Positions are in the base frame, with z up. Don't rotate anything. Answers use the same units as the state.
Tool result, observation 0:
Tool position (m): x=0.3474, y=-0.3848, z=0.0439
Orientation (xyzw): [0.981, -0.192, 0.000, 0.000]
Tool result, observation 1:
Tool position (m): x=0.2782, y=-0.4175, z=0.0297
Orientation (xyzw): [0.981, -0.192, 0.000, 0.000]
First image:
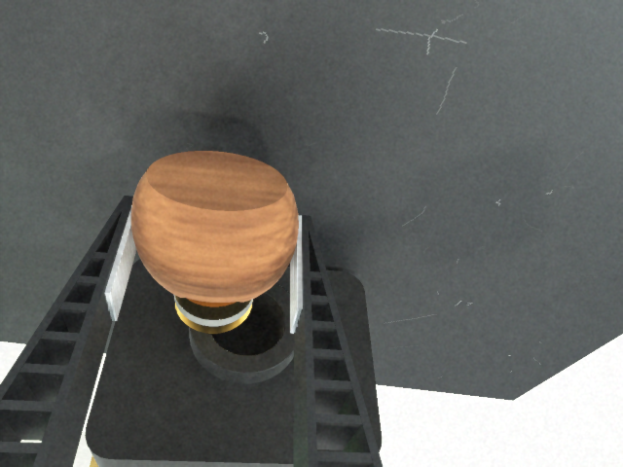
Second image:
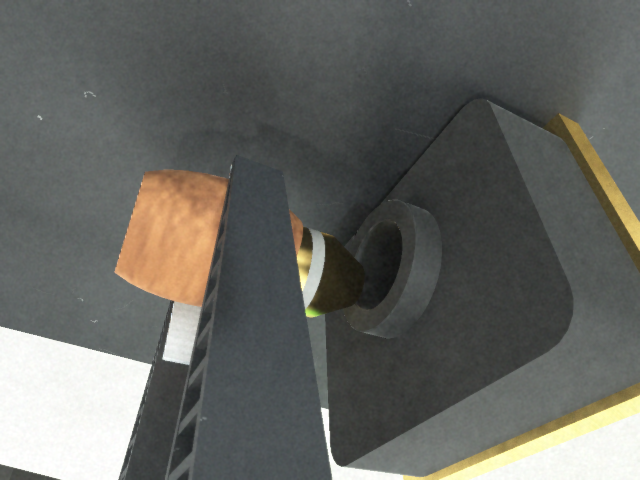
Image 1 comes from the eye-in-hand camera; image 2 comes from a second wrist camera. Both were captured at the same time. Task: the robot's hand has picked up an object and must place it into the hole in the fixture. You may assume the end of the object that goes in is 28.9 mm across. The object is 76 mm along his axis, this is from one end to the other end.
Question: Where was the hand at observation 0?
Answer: x=0.3474, y=-0.3848, z=0.0439
